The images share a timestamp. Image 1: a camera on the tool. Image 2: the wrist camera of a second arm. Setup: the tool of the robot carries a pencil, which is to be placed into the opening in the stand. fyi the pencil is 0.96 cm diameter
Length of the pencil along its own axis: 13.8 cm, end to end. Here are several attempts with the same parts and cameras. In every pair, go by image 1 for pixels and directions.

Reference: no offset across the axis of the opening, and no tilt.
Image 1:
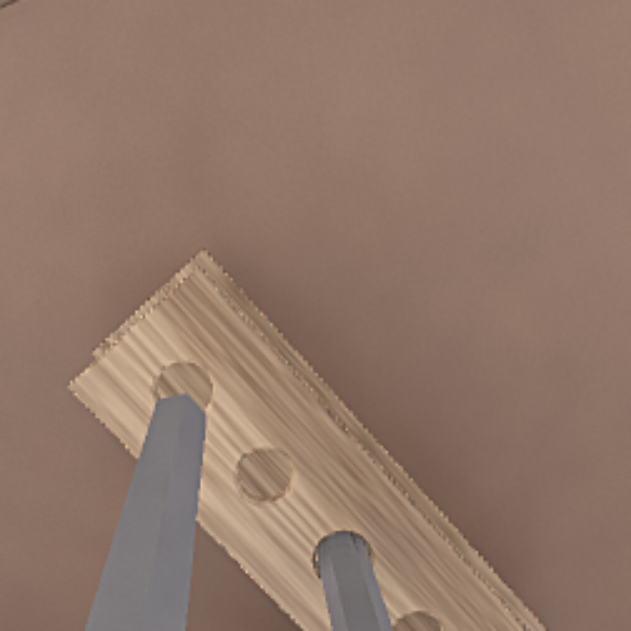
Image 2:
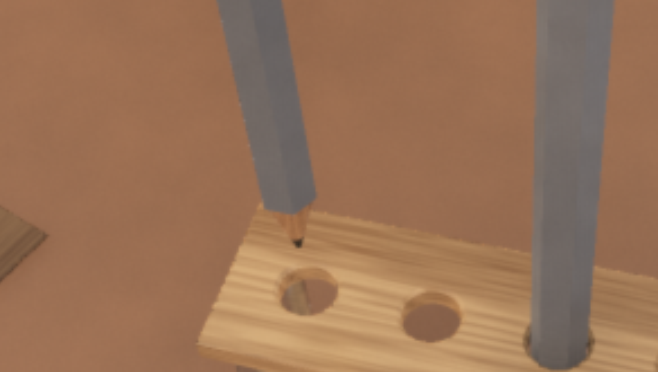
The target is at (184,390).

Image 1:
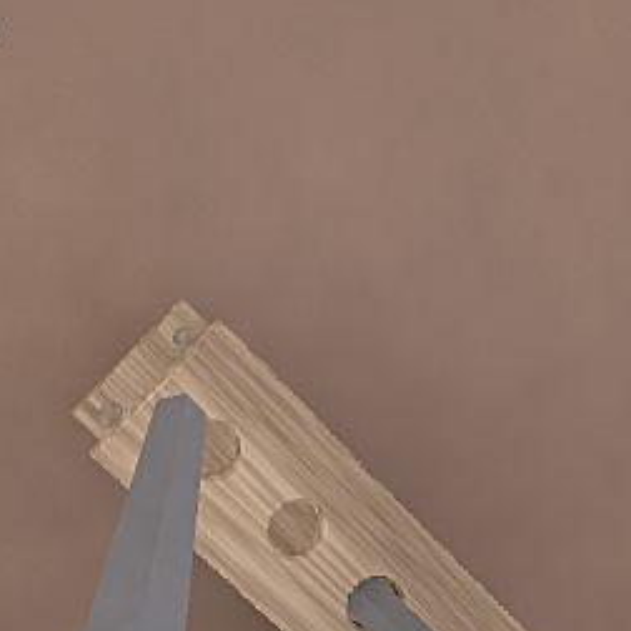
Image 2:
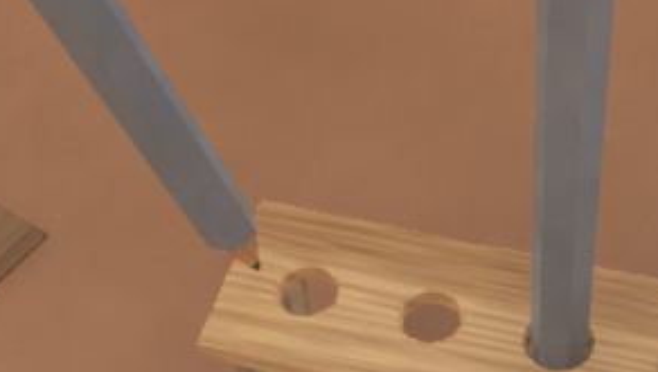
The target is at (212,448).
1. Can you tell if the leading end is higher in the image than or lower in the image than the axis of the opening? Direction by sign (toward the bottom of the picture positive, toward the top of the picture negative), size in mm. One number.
-8

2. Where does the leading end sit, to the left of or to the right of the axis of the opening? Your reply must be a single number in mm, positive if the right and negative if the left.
-5

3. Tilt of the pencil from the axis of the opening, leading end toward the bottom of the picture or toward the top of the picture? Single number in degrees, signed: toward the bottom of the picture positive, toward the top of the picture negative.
-1
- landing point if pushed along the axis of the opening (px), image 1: (181,403)
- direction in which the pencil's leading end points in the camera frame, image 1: [-0.03, -0.27, 0.96]
